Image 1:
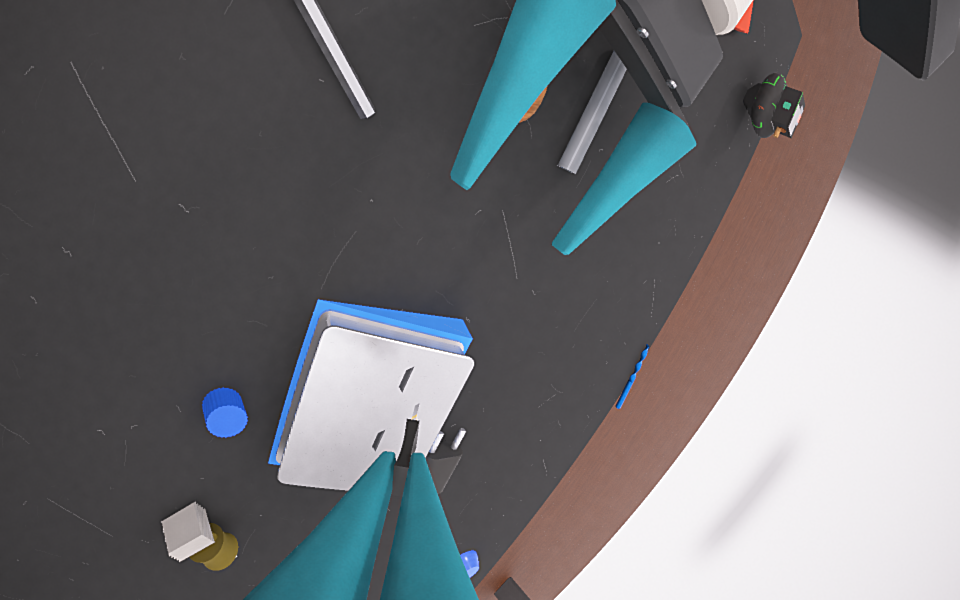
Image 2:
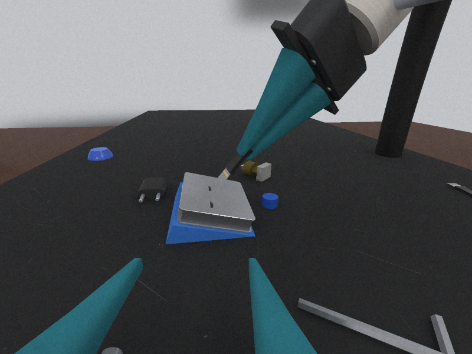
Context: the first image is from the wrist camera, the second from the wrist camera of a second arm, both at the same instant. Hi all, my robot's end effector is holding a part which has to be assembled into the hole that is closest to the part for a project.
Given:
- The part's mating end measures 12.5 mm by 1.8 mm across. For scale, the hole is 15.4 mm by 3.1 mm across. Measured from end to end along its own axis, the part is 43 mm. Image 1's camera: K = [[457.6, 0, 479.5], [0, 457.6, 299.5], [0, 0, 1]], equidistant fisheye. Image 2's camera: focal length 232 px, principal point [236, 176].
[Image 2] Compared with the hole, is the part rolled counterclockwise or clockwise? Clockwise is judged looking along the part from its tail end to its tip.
Counterclockwise

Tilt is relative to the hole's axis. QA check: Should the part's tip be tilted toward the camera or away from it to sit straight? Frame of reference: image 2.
The tip should be tilted 4° away from the camera.

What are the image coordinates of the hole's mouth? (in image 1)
[405, 379]

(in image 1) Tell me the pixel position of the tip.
[416, 414]

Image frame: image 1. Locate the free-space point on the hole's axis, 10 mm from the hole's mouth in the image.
[411, 392]

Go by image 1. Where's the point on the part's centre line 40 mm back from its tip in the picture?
[401, 475]

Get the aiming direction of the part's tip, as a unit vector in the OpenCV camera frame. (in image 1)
[0.00, -0.29, 0.96]

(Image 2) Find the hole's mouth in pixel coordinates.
[211, 204]

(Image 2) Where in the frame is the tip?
[219, 182]

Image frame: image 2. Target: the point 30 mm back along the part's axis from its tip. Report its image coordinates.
[239, 158]

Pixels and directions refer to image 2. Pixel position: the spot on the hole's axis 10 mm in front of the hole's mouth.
[213, 195]

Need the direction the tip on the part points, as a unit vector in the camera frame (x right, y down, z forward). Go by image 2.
[-0.64, 0.74, 0.21]

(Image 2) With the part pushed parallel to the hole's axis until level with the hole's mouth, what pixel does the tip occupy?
[213, 204]

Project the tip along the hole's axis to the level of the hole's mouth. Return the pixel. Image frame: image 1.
[400, 379]

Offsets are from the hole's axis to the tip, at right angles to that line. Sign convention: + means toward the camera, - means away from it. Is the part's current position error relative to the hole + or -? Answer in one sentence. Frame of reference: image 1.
The error is +.

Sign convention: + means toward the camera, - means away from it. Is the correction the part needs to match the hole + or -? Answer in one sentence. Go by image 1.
The correction is -.

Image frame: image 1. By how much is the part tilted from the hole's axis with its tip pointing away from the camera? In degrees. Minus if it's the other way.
17

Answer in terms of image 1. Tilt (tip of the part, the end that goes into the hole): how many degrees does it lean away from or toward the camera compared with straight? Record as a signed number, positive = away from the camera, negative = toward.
17°
